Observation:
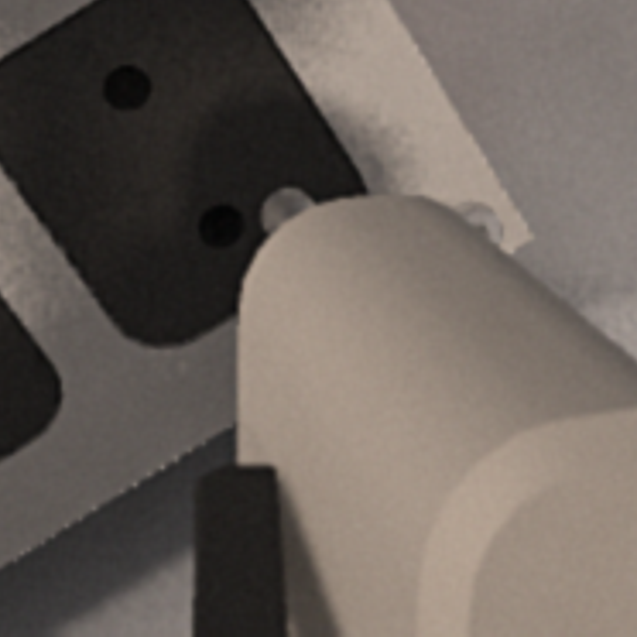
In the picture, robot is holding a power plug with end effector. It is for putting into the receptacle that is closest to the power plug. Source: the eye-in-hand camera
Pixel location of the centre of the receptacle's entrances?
(174, 158)
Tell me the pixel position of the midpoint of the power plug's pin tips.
(283, 322)
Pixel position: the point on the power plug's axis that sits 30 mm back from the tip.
(435, 537)
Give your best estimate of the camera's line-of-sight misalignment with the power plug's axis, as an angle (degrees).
31°
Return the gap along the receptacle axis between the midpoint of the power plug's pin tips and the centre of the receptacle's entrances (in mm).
30.9 mm
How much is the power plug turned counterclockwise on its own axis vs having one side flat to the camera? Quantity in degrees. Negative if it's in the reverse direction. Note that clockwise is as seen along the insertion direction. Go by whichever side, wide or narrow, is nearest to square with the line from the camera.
-34
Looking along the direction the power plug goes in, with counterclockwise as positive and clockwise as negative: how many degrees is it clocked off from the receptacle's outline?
-33°
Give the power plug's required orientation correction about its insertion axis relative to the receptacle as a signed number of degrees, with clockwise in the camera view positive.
-33°
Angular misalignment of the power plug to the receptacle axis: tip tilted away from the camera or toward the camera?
away
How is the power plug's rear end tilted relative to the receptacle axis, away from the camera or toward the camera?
toward
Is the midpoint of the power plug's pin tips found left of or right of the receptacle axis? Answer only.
right
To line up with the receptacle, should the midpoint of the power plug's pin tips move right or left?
left
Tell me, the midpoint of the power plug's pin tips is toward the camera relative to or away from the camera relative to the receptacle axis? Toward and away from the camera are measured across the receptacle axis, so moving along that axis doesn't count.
away
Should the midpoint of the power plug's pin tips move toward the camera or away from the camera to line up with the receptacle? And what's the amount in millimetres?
toward, 1.7 mm
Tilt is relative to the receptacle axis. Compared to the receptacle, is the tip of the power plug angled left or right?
Left.
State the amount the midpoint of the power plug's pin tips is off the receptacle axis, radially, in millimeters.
6.6 mm
